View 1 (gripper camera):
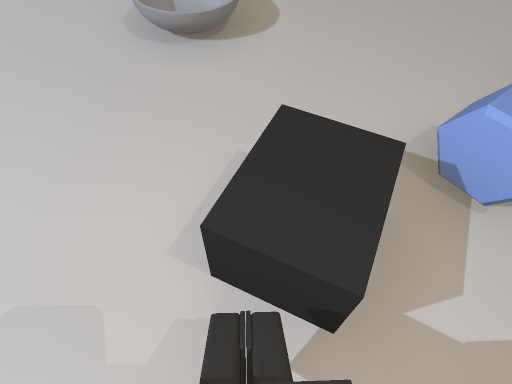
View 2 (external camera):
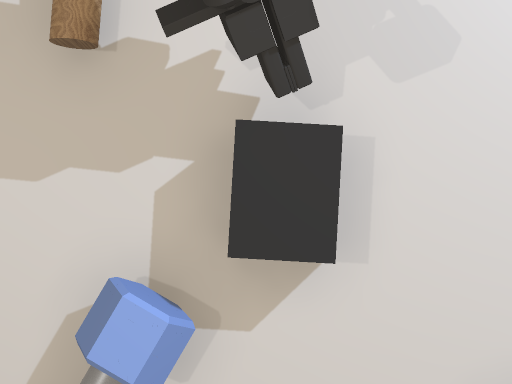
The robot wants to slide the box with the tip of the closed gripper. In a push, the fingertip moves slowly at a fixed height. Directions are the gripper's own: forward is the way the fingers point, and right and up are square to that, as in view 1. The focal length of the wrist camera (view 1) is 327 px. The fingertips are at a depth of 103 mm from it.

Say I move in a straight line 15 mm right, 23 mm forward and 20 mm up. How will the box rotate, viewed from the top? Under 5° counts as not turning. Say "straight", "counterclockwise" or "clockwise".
straight
